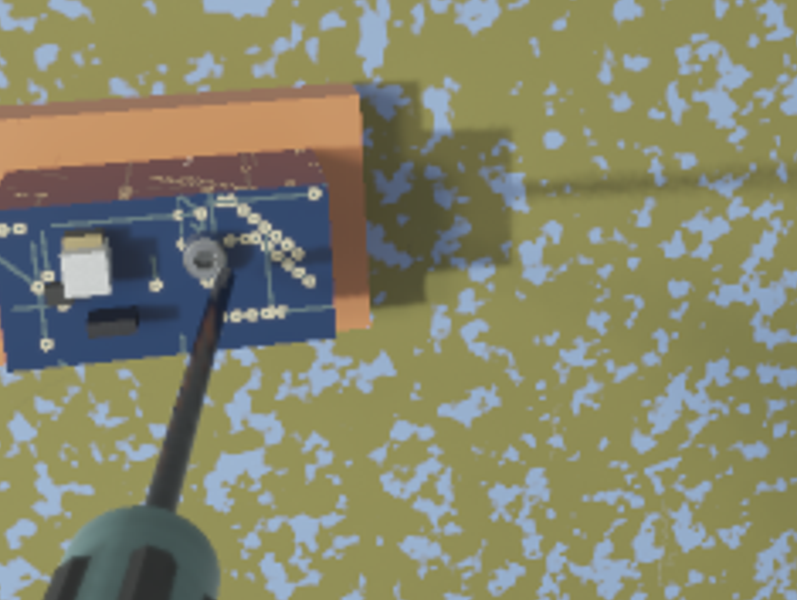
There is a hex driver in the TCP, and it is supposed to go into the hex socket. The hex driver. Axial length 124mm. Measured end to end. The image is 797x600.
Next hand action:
Swing the hex driver's back end 6° to the right and 3° away from the viewer, pivoting on its tip. Twist it 3° anticlockwise, as seen from its back end. Move the hex driver 3 mm to the left and 2 mm toward the viewer. Then slide it straight in.
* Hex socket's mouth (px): (205, 260)
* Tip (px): (225, 275)
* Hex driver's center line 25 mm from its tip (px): (209, 332)
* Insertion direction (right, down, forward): [-0.19, -0.29, 0.94]
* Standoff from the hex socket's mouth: 3 mm
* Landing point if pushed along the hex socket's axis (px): (224, 269)
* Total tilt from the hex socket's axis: 7°
